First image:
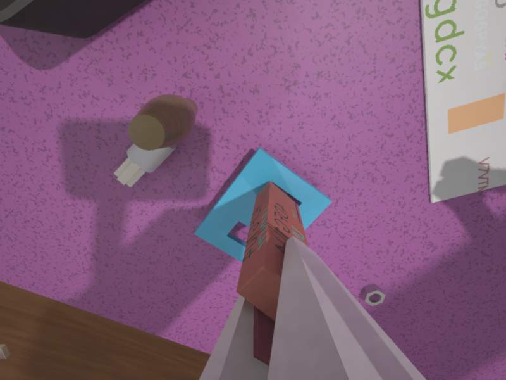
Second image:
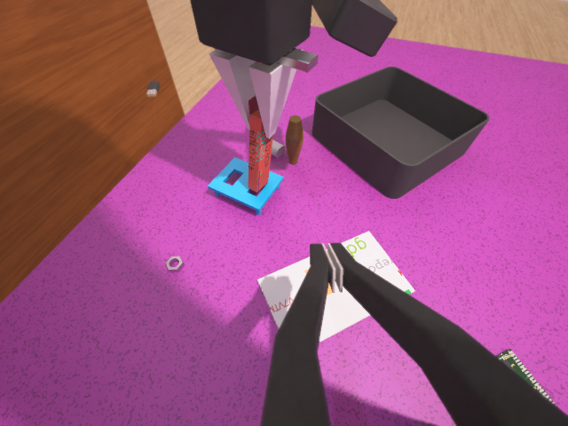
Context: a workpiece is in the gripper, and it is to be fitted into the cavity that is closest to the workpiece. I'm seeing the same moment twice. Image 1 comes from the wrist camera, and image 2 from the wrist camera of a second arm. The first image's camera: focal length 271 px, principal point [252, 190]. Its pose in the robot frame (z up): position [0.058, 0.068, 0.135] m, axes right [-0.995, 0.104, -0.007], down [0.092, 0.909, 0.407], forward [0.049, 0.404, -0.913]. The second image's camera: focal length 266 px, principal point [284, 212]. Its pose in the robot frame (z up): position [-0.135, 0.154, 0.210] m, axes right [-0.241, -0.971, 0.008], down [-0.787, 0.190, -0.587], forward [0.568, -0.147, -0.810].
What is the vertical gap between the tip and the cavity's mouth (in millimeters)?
2 mm
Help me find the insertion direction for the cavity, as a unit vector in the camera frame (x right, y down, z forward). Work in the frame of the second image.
[-0.01, 0.59, 0.81]
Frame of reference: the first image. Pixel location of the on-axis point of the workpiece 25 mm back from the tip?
[277, 217]
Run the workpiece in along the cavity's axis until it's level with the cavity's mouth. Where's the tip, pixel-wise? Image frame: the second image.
[258, 186]
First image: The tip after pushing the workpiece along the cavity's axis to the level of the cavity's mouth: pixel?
[276, 198]
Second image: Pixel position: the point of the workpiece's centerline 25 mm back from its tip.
[259, 166]
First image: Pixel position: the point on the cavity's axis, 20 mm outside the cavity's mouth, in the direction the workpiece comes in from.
[283, 218]
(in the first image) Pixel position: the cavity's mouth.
[279, 200]
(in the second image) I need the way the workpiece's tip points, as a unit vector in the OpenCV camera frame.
[-0.12, 0.65, 0.75]
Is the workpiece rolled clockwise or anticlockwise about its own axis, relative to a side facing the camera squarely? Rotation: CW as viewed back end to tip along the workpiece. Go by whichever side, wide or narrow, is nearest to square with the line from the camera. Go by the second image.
Clockwise
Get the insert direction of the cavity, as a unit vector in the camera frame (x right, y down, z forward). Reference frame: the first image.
[0.01, -0.41, 0.91]
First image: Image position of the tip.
[277, 199]
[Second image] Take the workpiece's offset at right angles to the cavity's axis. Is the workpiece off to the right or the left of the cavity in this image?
The right
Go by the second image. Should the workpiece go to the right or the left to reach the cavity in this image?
The left
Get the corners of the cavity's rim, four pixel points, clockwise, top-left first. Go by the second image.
[257, 178], [267, 182], [257, 196], [246, 192]
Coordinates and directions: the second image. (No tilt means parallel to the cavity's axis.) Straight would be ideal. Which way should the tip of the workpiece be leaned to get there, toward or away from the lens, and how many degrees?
Away from the lens, 4°
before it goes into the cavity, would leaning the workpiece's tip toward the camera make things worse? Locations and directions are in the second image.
yes
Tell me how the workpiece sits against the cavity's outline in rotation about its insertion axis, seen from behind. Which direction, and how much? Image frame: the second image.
Clockwise, 4 degrees
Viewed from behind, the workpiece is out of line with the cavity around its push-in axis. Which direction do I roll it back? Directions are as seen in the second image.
Counterclockwise
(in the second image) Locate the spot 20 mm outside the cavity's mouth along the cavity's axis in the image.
[255, 174]
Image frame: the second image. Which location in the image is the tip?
[258, 185]
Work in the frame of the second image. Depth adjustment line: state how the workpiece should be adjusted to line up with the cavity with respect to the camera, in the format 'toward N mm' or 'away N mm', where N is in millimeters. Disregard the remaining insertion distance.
toward 2 mm
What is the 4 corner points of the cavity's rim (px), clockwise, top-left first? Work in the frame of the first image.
[271, 181], [302, 202], [287, 218], [257, 198]
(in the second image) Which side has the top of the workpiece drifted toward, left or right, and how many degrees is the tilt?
Right, 7°
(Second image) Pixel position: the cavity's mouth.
[257, 187]
